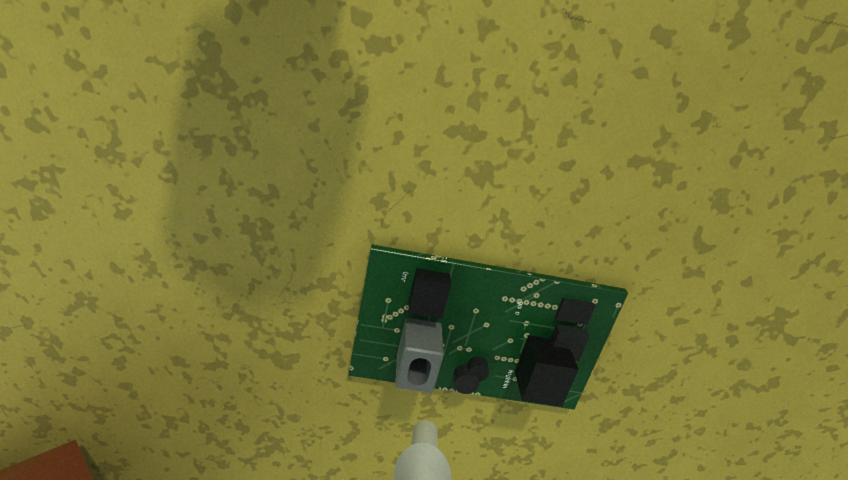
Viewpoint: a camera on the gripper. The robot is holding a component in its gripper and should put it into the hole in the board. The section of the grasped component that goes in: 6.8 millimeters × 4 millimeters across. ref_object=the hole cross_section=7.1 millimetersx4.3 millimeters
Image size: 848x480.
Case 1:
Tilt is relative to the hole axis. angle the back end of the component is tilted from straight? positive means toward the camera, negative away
+7°

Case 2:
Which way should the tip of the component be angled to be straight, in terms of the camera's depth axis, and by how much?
Toward the camera, 7°

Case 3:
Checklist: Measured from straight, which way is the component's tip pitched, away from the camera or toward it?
The tip is pitched 7° away from the camera.

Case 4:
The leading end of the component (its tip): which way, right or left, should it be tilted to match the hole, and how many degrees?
Left, 3°

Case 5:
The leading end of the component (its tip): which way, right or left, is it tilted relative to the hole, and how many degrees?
Right, 3°

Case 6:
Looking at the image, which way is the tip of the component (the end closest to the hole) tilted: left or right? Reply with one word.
right

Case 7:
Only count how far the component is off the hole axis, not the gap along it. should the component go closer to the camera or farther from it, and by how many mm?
farther from the camera, 3.5 mm

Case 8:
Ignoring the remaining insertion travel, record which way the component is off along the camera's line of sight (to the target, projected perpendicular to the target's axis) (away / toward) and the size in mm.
Toward, 3.5 mm

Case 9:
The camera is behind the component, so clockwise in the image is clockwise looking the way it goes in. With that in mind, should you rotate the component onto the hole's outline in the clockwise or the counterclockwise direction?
Rotate it in the clockwise direction.

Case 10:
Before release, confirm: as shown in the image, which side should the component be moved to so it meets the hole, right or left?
Left

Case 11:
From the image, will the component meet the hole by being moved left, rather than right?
Yes

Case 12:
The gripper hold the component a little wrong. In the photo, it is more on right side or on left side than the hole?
Right side
